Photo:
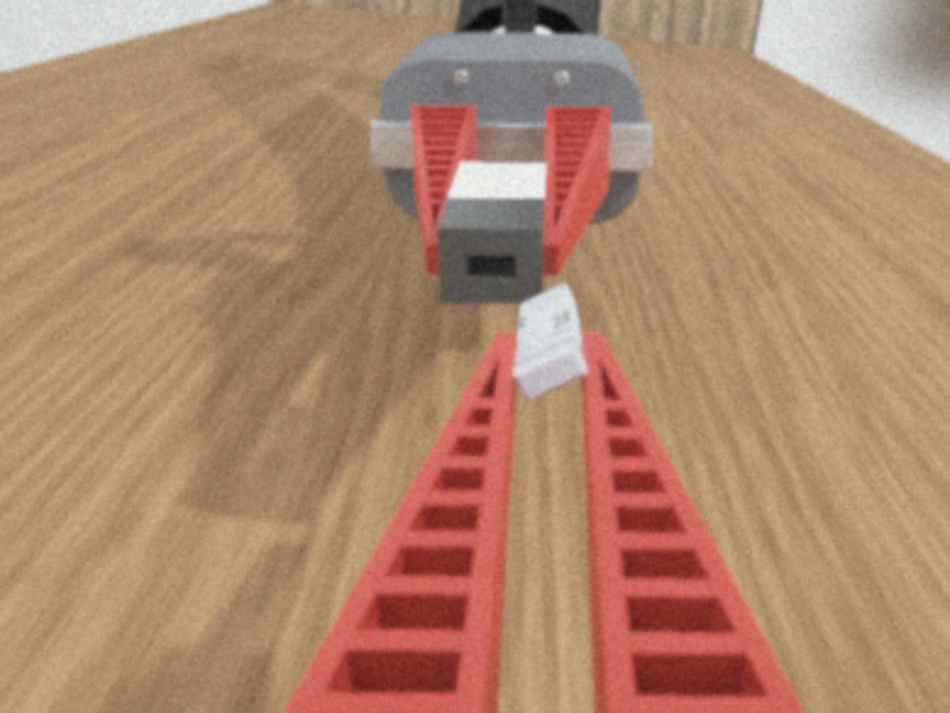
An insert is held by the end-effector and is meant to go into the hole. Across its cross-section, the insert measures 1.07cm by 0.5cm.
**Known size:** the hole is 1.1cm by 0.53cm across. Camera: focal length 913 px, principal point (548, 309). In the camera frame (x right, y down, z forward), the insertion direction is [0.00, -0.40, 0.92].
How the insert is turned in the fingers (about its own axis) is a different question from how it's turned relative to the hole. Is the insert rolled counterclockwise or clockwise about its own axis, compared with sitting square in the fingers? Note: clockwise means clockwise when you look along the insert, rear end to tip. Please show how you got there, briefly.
Across its tip, its midline runs from (528, 312) to (568, 293)
Square in the fingers, that would run from (525, 303) to (570, 303)
So it's rolled about 26° counterclockwise
Answer: Counterclockwise
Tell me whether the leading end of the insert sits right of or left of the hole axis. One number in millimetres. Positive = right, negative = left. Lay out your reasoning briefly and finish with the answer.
Tip at (548, 303), hole at (491, 267)
Gap along the axis ≈ 11.1 mm
Pushed straight in, it lands at (548, 284)
Its miss has a component of 58.4 px right
Scale that way ≈ 4.38 px/mm
Offset = 58.4 / 4.38 = 13.3 mm
Answer: 13.3
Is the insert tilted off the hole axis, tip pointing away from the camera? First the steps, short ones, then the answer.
Tip at (548, 303)
50 mm back along its center line: (549, 362)
If it were straight, that would be at (547, 421)
The difference has a component of 55.1 px towards the camera
At about 5.29 px/mm, that's 55.1 / 5.29 = 10.4 mm
Its rear end leans asin(10.4 / 50) = 12° that way, so its tip points away from the camera
Answer: Yes
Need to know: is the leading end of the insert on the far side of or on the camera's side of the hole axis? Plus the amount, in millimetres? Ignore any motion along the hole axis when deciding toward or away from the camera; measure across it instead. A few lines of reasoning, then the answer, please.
Tip at (548, 303), hole at (491, 267)
Gap along the axis ≈ 11.1 mm
Pushed straight in, it lands at (548, 284)
Its miss has a component of 11.8 px away from the camera
Scale that way ≈ 4.07 px/mm
Offset = 11.8 / 4.07 = 2.9 mm
Answer: Far side, 2.9 mm
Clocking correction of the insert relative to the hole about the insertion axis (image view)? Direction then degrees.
CW 26 deg
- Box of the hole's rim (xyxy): [466, 255, 515, 278]
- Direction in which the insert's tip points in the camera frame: [-0.01, -0.20, 0.98]
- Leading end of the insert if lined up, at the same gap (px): (488, 285)
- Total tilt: 12°
